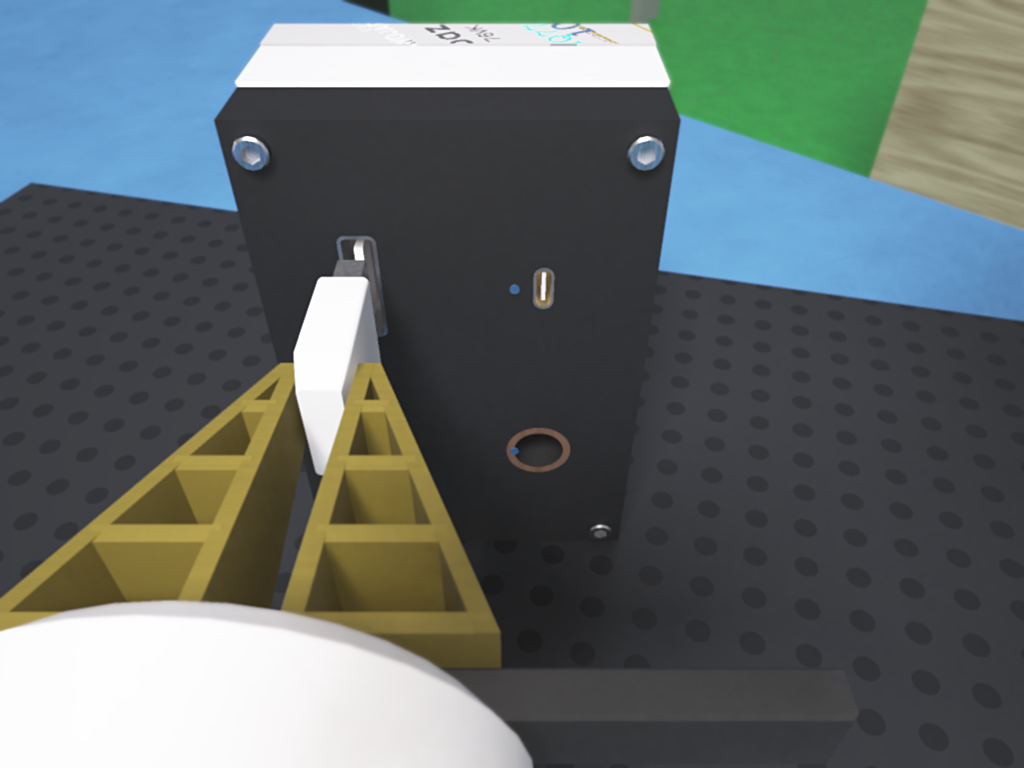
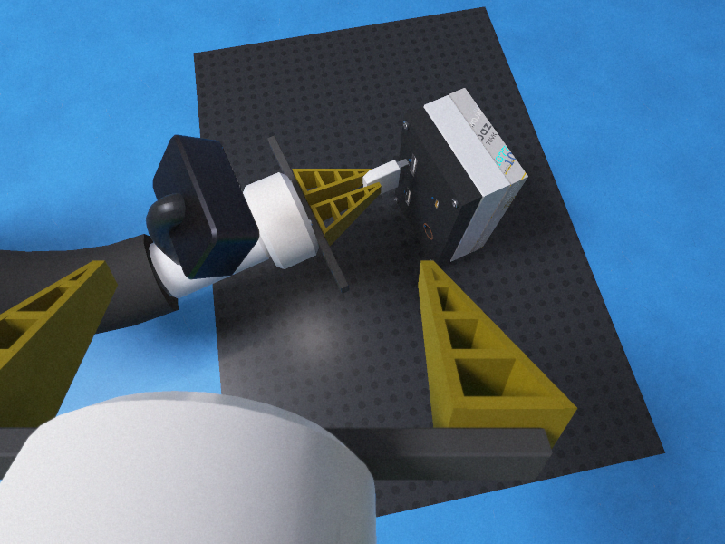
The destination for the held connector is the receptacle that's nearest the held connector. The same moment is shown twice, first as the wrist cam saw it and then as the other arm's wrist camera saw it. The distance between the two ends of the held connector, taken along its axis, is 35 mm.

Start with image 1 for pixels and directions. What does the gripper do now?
It's lined up and straight, so slide it straight in.
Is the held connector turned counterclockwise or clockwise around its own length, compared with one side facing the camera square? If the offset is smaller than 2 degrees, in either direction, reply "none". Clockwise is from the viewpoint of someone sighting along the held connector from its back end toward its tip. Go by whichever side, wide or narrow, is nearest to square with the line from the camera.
counterclockwise
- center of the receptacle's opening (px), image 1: x=363, y=288
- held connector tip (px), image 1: x=359, y=307
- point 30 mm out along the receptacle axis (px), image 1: x=338, y=388
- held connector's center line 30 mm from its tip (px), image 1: x=332, y=414
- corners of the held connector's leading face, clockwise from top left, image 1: x=336, y=259, x=366, y=259, x=379, y=351, x=353, y=351
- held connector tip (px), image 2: x=406, y=169
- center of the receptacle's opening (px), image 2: x=413, y=166
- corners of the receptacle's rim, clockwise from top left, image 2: x=413, y=154, x=416, y=160, x=413, y=177, x=410, y=171
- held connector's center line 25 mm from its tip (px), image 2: x=376, y=182
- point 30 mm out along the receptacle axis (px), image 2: x=378, y=181
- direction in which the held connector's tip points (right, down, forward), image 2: [0.90, -0.41, 0.13]
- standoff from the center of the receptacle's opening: 6.1 mm
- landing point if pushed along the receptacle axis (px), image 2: x=413, y=166
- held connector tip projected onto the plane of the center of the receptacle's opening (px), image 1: x=363, y=289
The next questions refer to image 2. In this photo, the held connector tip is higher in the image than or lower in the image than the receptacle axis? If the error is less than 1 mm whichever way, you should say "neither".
neither
